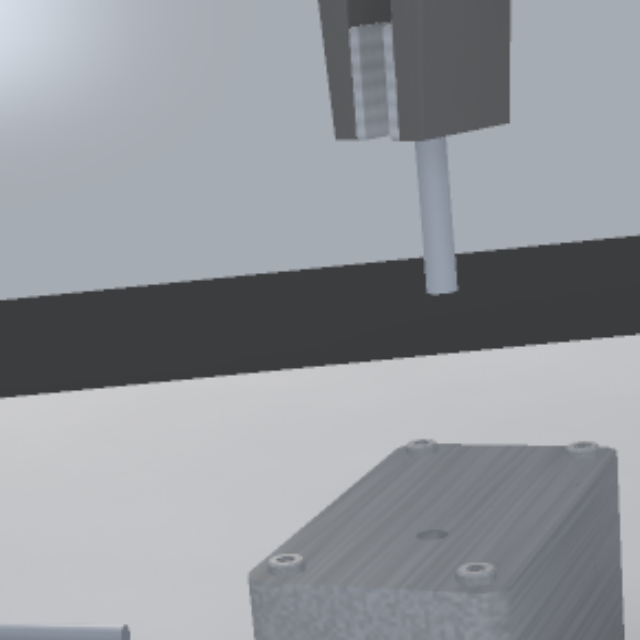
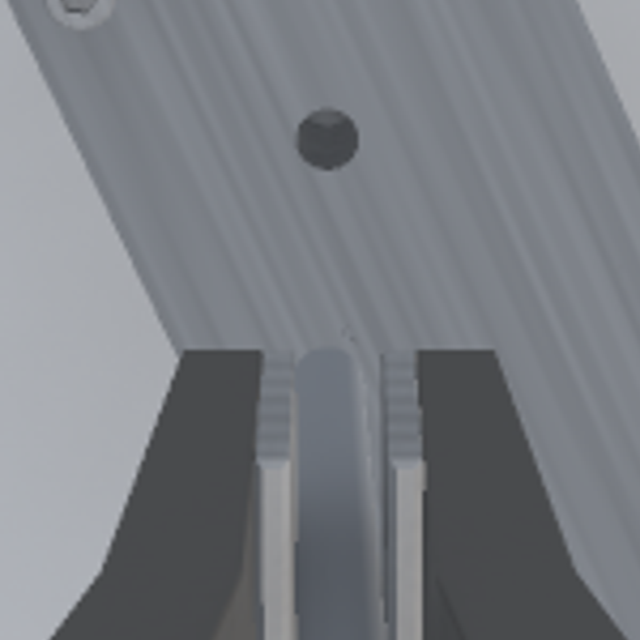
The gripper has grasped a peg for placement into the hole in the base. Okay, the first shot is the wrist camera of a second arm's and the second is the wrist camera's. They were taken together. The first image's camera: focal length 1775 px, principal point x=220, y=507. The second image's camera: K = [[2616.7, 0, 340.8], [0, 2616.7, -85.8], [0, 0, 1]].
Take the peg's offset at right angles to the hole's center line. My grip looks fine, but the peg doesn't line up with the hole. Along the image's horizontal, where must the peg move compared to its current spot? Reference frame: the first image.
To the left of it.
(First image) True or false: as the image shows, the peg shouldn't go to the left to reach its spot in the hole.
False
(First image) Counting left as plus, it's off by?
-4.0 mm
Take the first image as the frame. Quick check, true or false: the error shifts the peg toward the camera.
False
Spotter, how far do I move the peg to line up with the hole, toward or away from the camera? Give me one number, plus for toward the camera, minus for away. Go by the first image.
+4.3 mm
